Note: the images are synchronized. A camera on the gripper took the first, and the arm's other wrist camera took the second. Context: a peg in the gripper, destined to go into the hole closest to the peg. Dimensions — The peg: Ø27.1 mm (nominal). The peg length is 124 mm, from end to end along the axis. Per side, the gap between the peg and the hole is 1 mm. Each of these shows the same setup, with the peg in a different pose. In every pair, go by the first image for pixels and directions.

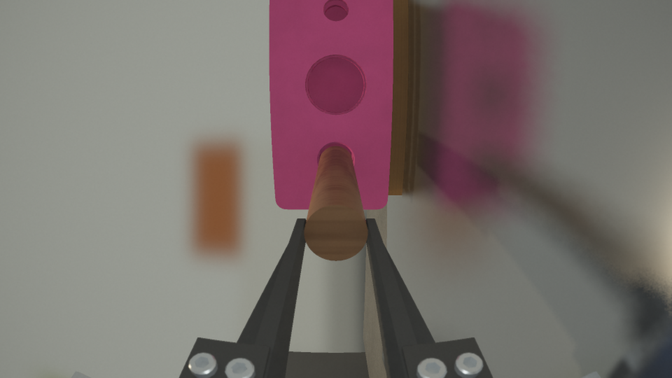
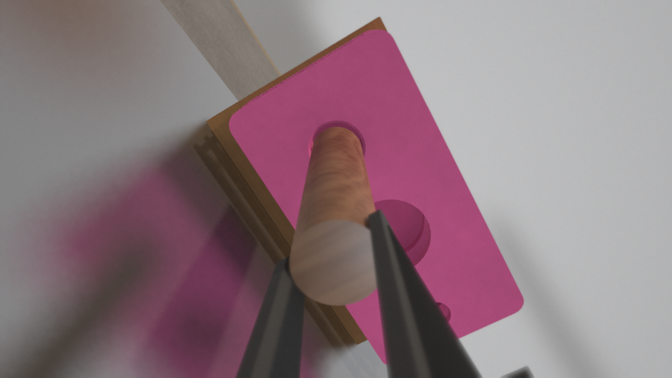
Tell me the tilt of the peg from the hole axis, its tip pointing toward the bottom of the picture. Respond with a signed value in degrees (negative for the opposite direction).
0
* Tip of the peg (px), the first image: [336, 162]

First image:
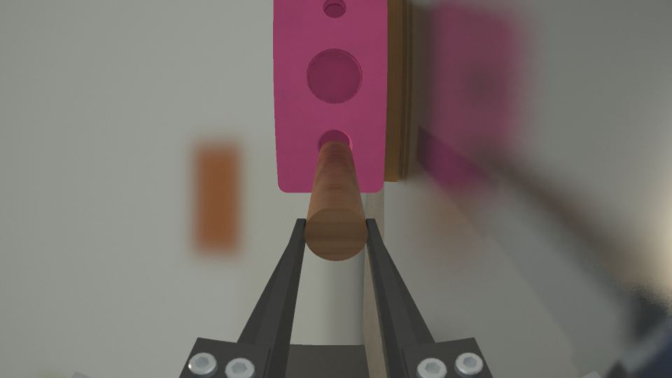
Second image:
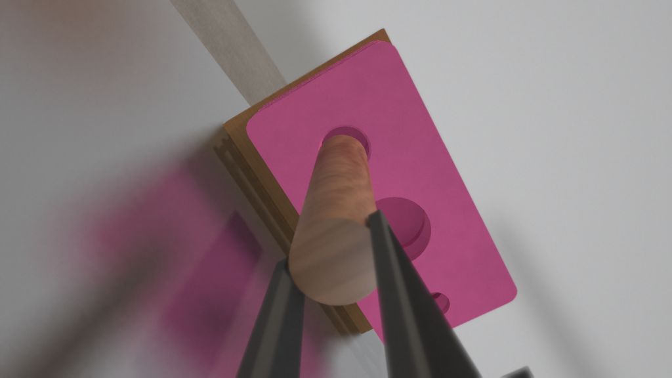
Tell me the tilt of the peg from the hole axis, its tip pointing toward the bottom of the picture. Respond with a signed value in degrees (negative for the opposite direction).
-3
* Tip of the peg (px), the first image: [335, 156]
